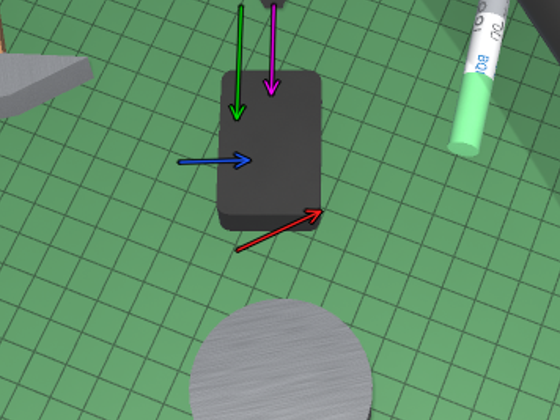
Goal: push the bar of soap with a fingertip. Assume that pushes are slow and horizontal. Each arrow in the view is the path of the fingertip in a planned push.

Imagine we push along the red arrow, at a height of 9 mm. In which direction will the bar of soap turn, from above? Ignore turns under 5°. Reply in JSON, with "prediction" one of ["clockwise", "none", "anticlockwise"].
{"prediction": "anticlockwise"}
